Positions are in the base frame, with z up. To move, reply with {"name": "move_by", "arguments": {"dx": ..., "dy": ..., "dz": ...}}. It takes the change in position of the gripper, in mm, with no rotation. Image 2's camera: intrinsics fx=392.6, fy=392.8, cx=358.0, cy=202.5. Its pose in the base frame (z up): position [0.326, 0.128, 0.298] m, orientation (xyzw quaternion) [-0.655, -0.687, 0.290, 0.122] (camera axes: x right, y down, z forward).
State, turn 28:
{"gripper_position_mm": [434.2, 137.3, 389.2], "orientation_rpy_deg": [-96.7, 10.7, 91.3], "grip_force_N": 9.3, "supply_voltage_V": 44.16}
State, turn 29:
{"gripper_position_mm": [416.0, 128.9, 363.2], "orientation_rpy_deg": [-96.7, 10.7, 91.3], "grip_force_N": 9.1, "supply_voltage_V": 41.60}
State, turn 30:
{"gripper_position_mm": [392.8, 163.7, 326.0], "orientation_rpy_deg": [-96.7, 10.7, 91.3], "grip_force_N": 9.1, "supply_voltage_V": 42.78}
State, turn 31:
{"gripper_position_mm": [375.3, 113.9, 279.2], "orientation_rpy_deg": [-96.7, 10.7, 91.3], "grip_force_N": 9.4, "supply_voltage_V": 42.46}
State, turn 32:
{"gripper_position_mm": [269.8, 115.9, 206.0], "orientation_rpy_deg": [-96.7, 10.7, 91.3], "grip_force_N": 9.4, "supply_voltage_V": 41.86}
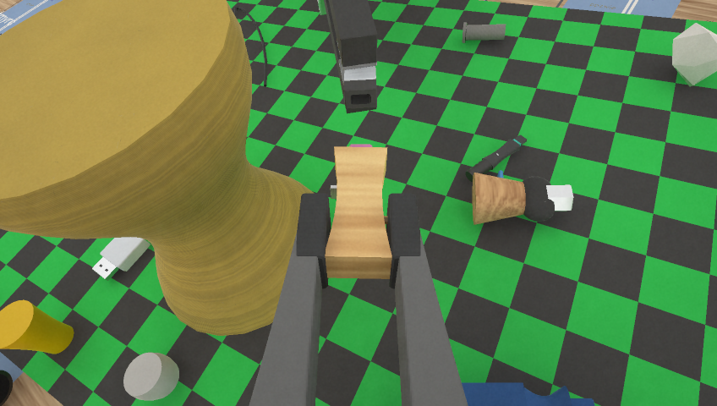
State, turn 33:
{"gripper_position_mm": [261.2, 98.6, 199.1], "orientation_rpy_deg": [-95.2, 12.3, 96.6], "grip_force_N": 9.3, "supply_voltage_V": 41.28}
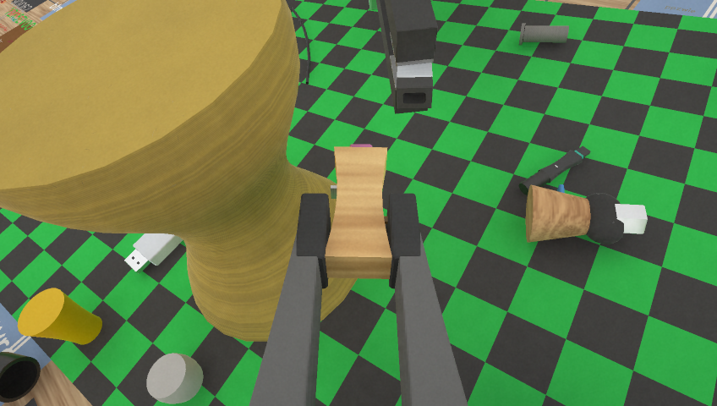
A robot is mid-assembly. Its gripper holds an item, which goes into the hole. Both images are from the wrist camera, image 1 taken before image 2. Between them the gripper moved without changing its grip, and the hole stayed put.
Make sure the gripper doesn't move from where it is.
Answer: {"name": "move_by", "arguments": {"dx": 0.0, "dy": 0.0, "dz": 0.0}}
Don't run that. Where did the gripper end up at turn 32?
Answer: [269.8, 115.9, 206.0]
